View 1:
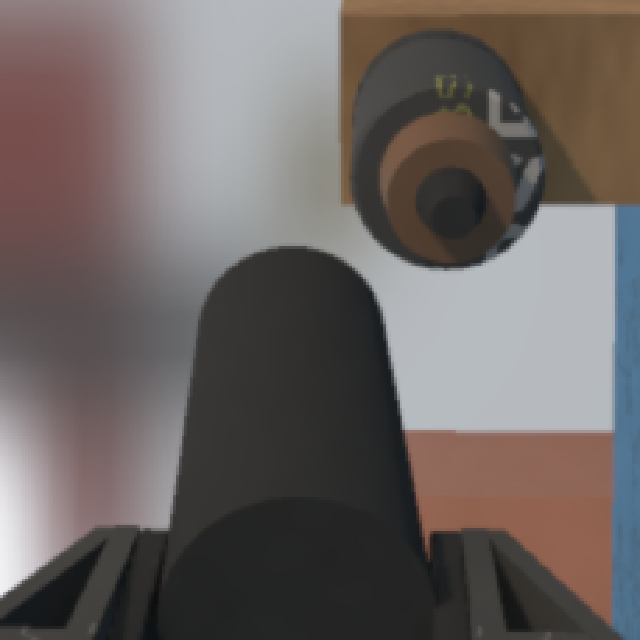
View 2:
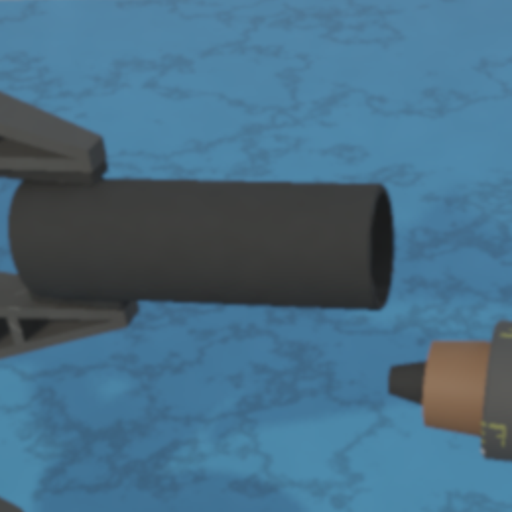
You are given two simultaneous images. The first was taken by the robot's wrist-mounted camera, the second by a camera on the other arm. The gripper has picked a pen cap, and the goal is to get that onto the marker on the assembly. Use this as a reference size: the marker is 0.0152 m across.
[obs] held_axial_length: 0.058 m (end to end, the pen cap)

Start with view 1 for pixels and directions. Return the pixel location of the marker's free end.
(453, 218)
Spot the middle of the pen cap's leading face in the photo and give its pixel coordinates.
(291, 334)
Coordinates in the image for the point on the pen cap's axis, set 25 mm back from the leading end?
(293, 431)
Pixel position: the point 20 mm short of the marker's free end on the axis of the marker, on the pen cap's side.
(463, 278)
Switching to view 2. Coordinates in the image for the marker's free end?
(390, 379)
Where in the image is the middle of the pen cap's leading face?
(382, 248)
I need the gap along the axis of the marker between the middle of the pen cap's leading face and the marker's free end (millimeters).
3.1
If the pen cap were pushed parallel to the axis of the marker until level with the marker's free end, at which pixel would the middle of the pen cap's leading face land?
(402, 250)
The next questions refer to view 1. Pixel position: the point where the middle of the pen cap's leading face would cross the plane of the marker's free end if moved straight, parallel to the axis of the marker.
(293, 323)
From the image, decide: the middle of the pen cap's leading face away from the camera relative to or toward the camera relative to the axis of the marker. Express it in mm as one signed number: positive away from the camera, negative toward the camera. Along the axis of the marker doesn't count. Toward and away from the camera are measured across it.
11.8
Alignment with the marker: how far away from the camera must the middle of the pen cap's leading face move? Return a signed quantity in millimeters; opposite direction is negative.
-11.8
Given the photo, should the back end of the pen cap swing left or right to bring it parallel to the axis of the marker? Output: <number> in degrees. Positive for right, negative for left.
-3
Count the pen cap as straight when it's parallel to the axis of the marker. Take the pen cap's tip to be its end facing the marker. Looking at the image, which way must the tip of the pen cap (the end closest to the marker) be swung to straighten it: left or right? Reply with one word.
right
